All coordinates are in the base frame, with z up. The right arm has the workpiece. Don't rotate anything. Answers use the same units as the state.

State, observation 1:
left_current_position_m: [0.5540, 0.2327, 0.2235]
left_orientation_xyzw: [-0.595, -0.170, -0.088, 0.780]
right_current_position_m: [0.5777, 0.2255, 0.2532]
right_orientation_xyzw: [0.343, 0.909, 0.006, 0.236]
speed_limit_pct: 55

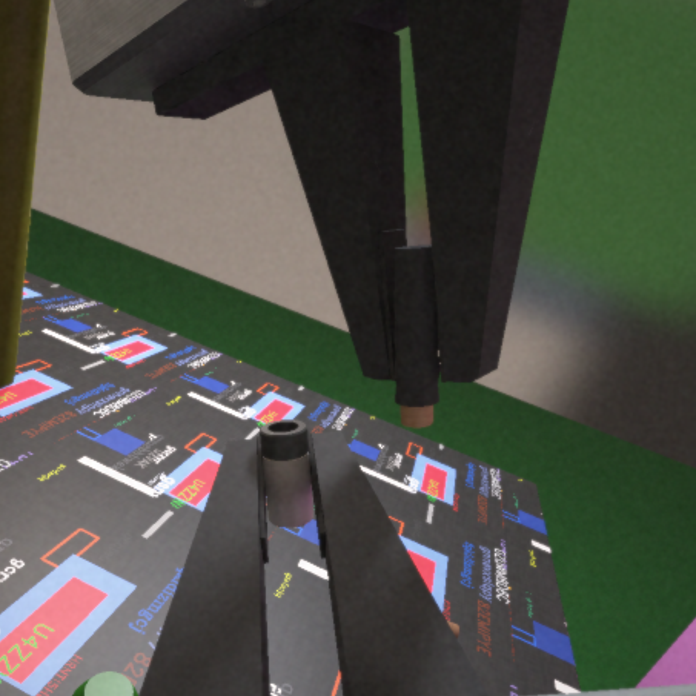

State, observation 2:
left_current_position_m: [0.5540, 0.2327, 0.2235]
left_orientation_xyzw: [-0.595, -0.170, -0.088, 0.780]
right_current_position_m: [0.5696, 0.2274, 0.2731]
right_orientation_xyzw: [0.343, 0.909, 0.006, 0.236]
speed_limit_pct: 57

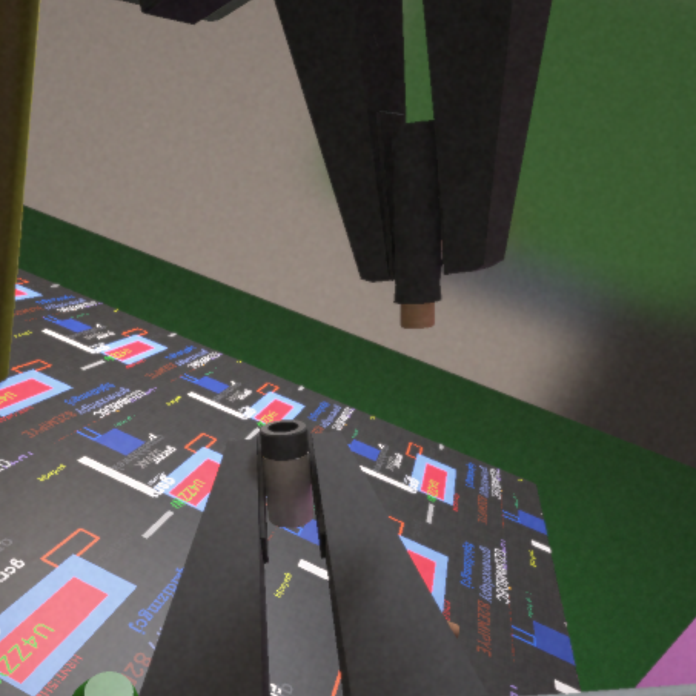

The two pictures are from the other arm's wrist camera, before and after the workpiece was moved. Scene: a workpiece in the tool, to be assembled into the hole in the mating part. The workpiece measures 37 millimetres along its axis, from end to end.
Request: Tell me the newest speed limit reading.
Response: 57%
